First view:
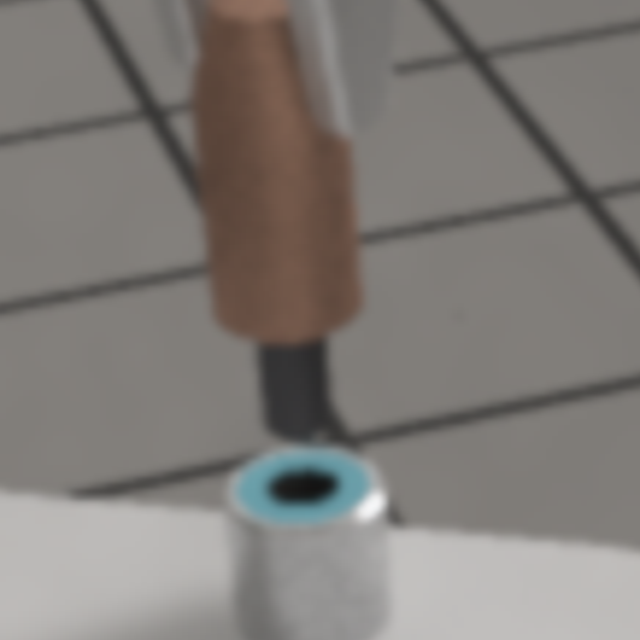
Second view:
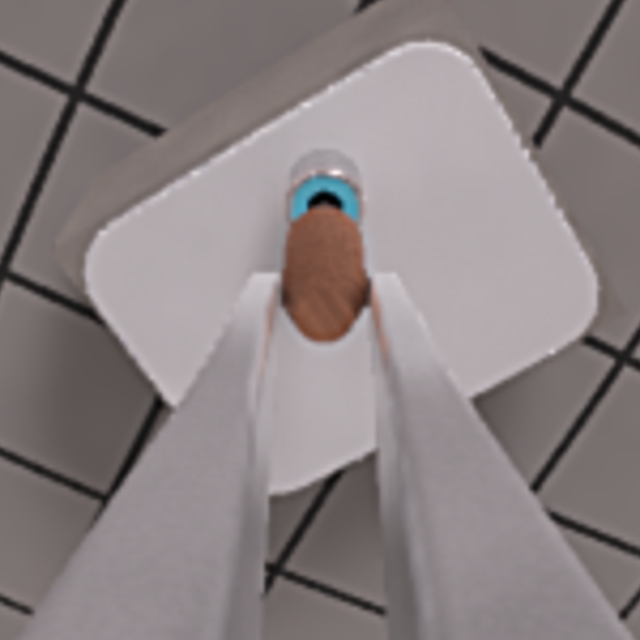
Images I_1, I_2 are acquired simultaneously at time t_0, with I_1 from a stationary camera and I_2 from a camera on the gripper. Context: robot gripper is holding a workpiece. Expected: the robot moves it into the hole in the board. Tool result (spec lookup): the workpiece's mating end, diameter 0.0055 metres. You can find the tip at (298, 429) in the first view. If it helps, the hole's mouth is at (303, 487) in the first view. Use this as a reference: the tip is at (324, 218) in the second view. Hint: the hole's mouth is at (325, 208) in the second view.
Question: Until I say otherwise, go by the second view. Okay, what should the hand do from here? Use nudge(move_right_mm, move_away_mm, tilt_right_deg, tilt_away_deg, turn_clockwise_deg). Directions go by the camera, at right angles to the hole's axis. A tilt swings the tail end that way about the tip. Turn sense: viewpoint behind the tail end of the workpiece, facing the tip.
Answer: nudge(0.1, 0.2, 0, 0, 0)
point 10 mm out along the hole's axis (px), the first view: (293, 376)
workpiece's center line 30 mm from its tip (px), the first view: (267, 73)
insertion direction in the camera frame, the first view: [0.04, 0.82, 0.58]
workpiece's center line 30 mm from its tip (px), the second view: (324, 298)
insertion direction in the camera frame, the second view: [0.00, -0.38, 0.93]
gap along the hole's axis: 5.1 mm
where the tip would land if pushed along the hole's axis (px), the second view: (324, 207)
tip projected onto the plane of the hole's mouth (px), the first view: (303, 485)
